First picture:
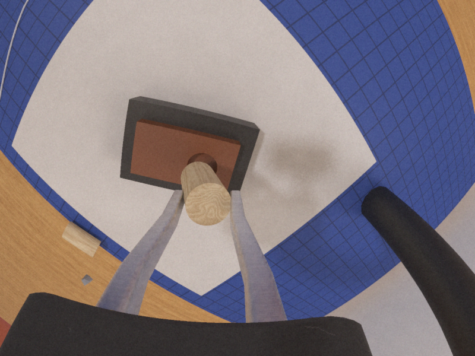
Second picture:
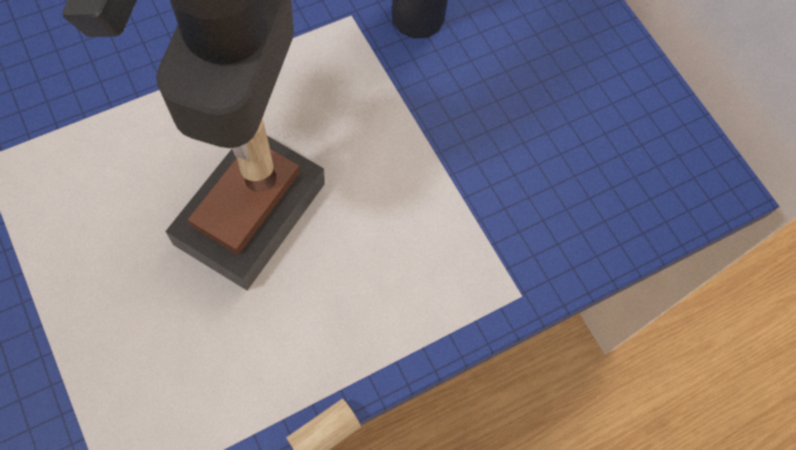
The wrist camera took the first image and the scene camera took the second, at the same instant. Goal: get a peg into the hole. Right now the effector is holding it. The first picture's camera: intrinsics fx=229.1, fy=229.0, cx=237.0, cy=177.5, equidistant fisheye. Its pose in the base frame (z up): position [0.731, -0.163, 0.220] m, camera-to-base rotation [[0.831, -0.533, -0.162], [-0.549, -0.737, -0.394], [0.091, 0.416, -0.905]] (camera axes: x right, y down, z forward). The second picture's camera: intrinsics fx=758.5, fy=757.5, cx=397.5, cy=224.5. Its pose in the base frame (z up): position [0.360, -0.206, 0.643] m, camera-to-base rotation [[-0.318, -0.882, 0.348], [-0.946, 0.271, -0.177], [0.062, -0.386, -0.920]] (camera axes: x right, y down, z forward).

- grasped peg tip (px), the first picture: [197, 178]
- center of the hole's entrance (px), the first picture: [201, 167]
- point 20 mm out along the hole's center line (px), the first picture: [200, 176]
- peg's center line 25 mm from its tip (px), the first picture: [201, 188]
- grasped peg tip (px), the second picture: [256, 168]
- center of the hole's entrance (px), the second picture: [260, 177]
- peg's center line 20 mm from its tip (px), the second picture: [253, 153]
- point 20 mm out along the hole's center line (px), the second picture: [258, 167]
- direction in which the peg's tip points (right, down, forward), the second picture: [0.00, 0.58, 0.82]
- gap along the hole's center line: 23.6 mm
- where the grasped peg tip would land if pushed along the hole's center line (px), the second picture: [259, 180]
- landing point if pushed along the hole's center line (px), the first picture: [199, 167]
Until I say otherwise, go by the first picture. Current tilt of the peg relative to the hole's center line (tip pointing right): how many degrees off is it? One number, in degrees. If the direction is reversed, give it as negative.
-10
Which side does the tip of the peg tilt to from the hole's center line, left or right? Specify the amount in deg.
10 deg left
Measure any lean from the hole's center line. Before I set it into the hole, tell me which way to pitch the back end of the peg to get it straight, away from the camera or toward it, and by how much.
Away from the camera by 9°
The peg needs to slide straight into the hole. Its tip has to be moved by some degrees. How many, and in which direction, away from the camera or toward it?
9 degrees, toward the camera.
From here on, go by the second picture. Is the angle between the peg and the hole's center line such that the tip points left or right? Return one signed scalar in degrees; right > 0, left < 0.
0
